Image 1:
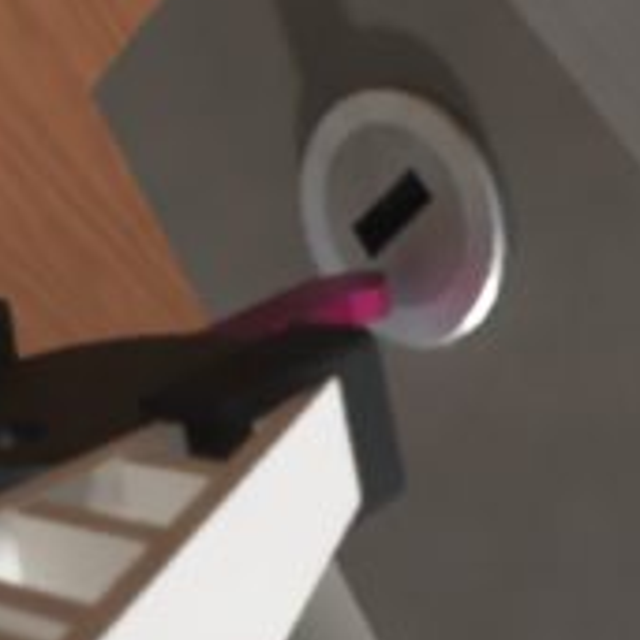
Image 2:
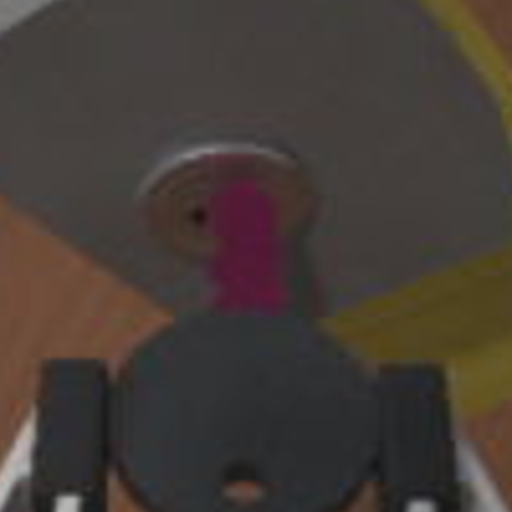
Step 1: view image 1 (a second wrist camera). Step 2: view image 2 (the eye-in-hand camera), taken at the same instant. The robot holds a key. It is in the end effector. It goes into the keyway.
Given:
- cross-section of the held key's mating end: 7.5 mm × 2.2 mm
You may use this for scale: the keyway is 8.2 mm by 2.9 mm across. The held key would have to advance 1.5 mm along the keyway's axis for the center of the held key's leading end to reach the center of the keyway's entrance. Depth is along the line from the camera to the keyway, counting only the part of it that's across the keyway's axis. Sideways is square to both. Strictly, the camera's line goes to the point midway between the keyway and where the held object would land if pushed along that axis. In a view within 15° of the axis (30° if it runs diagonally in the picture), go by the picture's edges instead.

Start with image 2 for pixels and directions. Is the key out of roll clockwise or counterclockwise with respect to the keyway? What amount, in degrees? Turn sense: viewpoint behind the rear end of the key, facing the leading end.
35° clockwise
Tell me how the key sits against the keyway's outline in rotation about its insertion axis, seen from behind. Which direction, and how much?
Clockwise, 35 degrees
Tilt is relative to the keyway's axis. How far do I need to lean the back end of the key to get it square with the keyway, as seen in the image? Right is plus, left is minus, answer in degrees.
4°
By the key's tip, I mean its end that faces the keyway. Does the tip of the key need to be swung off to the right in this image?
No.
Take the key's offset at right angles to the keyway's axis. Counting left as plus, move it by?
1.6 mm
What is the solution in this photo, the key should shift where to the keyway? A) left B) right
A
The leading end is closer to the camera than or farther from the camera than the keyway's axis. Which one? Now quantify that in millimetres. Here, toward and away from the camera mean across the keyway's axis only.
4.9 mm closer
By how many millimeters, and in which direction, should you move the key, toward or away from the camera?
4.9 mm away from the camera
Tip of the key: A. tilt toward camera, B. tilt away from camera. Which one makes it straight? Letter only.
A
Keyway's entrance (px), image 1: (391, 213)
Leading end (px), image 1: (376, 284)
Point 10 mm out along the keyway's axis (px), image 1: (303, 226)
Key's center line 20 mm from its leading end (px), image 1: (211, 367)
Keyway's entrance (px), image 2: (224, 205)
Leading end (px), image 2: (237, 186)
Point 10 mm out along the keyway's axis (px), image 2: (234, 281)
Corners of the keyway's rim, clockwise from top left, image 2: (185, 214), (249, 183), (264, 196), (200, 227)
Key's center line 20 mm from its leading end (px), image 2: (241, 333)
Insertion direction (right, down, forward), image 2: [-0.05, -0.91, 0.42]
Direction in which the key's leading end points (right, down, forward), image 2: [0.05, -0.84, 0.54]
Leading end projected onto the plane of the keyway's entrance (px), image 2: (236, 175)
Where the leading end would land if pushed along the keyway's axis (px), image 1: (389, 282)
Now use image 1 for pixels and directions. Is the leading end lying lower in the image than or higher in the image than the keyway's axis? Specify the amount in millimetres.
4.7 mm lower
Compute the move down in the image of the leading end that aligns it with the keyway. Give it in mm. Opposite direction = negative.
-4.7
